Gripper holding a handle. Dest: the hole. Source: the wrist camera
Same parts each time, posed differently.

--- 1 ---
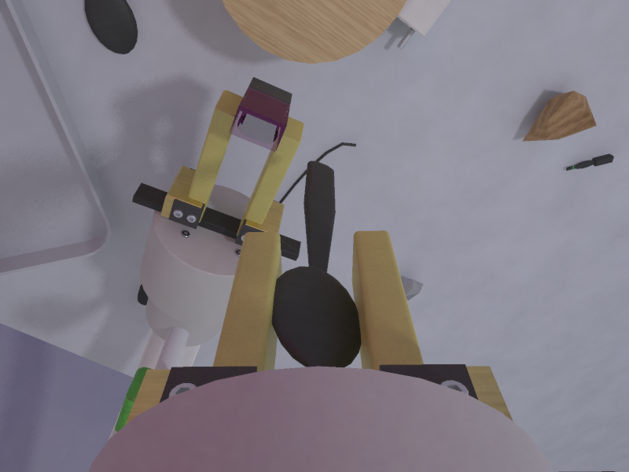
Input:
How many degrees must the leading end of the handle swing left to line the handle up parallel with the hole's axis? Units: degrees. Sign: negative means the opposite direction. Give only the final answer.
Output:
1

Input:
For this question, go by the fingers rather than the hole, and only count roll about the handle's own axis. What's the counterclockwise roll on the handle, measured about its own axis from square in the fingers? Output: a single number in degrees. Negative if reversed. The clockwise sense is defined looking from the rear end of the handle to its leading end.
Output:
-24

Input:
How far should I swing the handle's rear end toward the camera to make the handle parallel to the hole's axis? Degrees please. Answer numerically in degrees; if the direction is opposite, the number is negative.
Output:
0

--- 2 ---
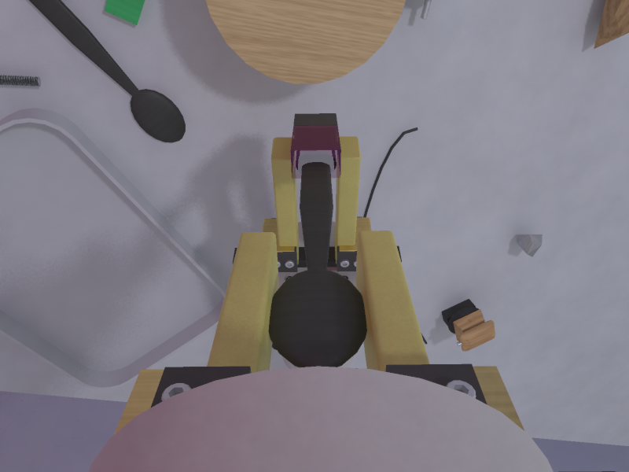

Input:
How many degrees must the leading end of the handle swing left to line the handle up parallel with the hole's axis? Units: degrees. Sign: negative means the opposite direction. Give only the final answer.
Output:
0

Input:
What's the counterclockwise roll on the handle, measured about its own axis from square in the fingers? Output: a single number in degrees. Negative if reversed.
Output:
0

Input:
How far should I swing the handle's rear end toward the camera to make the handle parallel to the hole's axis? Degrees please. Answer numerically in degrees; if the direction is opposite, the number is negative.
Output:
0

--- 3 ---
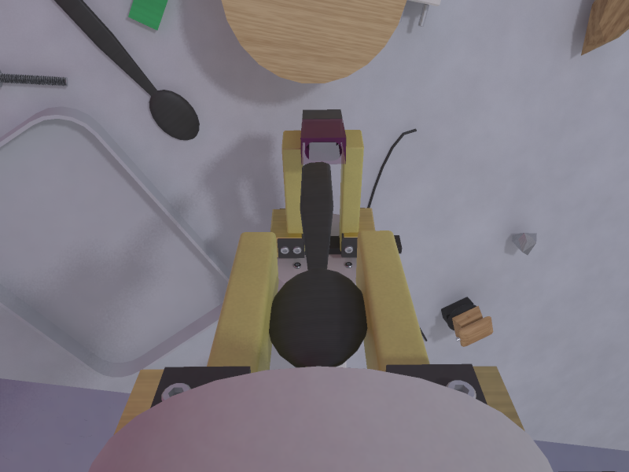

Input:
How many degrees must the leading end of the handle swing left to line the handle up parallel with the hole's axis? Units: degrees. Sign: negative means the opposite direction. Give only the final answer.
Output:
0

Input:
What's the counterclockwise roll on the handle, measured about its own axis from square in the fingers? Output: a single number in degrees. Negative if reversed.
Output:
4

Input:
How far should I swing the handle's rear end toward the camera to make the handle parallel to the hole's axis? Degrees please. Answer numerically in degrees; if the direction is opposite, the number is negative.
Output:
2

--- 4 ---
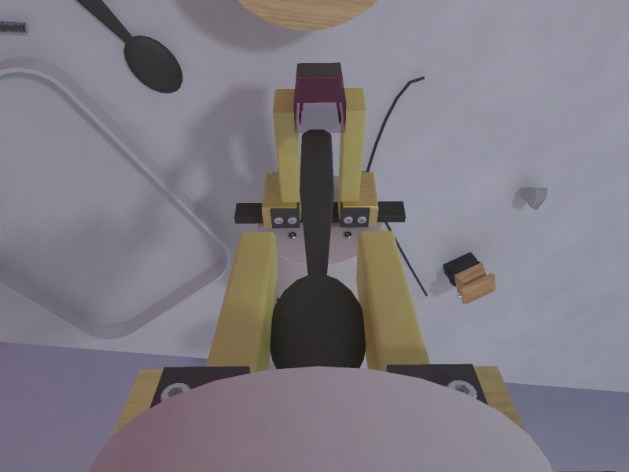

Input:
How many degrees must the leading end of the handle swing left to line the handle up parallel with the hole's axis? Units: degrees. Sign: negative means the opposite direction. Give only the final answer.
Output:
0

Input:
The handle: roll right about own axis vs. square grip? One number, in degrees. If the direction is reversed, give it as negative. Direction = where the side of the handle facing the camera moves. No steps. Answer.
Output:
0

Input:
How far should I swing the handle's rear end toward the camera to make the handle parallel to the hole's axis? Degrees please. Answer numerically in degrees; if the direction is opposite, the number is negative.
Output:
6

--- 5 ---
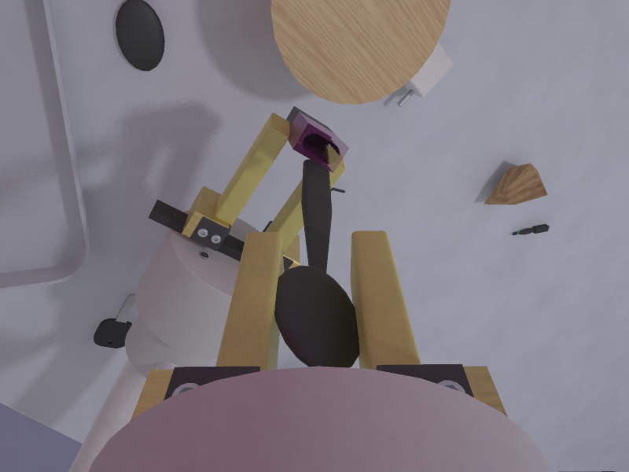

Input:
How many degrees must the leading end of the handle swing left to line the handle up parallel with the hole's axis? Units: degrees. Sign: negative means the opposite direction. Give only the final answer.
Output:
9

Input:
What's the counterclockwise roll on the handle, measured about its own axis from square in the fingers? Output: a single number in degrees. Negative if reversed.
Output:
-29

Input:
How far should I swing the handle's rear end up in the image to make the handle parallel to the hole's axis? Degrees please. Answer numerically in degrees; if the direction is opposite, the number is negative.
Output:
8

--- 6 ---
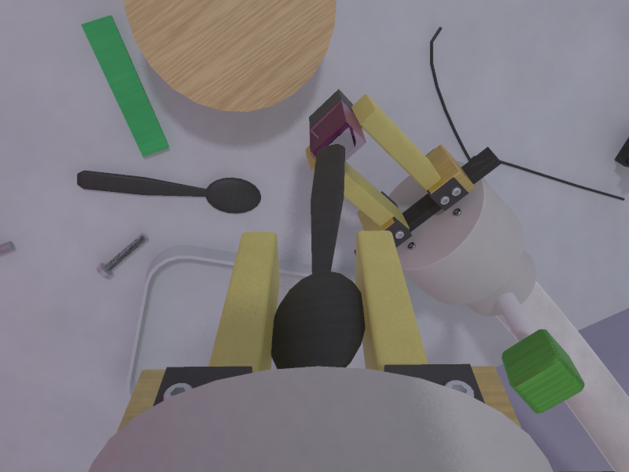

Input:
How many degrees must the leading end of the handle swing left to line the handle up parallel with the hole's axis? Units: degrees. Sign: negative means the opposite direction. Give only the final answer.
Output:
6

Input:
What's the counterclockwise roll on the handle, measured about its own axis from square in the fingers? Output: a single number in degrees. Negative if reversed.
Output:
15

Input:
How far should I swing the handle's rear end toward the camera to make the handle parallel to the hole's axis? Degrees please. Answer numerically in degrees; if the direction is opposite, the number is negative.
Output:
5

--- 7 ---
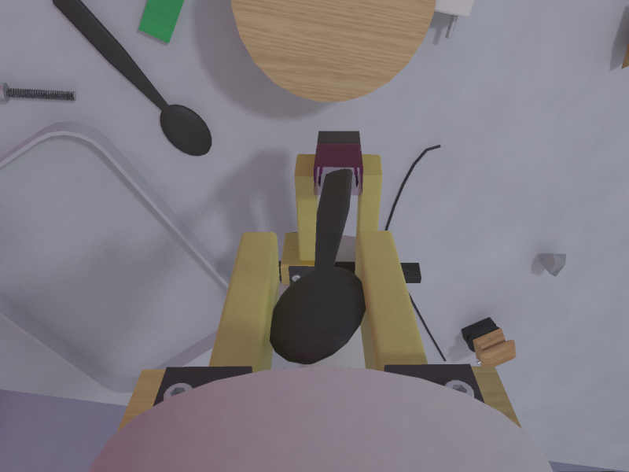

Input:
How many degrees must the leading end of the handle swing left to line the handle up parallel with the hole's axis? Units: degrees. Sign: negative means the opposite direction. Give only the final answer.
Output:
3

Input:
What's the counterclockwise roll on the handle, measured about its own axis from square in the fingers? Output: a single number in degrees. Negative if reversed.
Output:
16

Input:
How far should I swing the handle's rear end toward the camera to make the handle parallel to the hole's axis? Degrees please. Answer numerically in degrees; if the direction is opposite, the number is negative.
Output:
-1

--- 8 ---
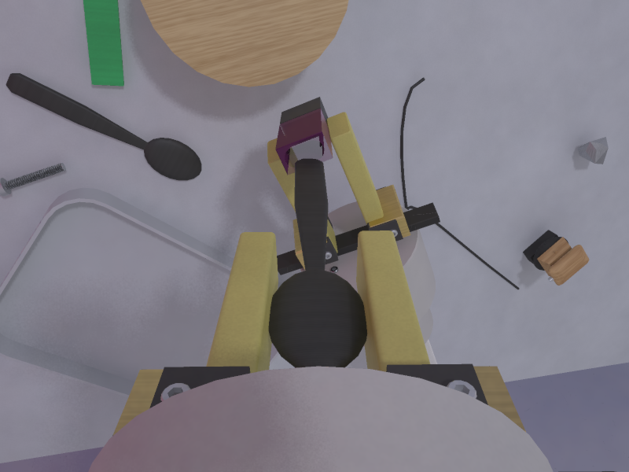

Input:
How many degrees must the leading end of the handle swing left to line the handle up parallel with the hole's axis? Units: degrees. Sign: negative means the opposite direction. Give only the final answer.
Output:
-1

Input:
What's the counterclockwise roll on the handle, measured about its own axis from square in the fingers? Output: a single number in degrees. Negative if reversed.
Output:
-2

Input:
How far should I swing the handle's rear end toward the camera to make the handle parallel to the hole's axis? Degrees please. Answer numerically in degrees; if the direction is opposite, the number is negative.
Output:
1
